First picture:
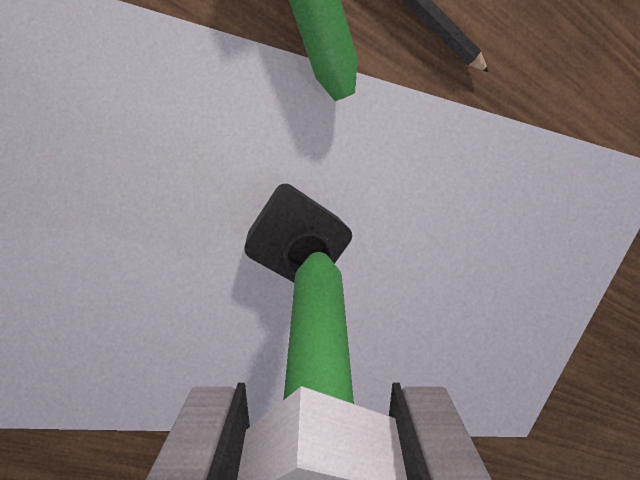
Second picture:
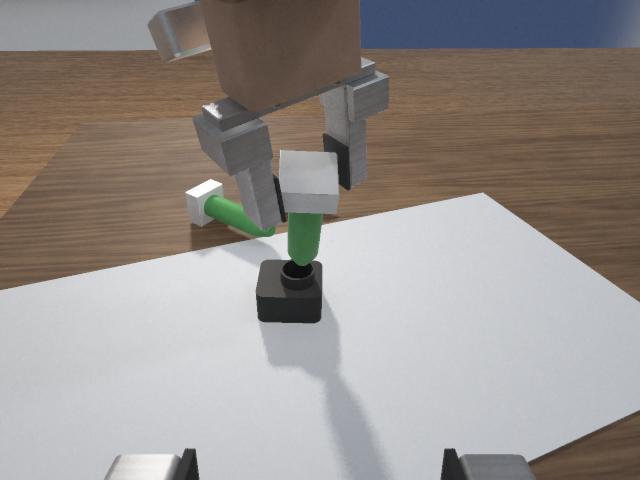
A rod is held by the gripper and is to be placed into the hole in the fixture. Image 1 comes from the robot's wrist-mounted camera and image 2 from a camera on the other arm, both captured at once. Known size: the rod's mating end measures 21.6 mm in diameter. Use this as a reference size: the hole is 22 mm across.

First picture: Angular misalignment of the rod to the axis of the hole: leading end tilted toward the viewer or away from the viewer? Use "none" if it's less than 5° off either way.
Toward
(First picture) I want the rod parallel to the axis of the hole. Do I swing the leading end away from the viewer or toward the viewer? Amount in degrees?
14° away
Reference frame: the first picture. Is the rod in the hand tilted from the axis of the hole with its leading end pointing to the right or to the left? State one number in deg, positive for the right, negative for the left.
14
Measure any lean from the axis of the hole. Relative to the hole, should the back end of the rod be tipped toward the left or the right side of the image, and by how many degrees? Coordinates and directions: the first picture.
Toward the right side, 14 degrees
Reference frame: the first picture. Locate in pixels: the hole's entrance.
(309, 256)
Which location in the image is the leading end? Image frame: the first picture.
(318, 260)
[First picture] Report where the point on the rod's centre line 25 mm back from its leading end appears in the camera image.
(318, 298)
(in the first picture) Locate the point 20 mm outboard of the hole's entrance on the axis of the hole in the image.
(314, 272)
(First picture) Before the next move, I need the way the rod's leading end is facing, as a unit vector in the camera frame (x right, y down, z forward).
[0.00, -0.59, 0.80]
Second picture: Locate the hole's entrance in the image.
(297, 268)
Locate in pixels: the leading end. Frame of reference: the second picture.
(302, 259)
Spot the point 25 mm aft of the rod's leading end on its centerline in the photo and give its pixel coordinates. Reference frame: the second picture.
(303, 239)
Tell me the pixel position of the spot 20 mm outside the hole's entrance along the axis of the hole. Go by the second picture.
(297, 246)
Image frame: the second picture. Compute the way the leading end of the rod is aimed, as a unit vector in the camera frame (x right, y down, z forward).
[-0.07, 0.57, 0.82]
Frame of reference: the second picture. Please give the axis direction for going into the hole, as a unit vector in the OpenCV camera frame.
[-0.02, 0.82, 0.58]
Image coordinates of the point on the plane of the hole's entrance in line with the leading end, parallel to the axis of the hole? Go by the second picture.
(302, 266)
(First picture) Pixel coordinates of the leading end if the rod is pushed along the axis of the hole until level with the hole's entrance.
(316, 255)
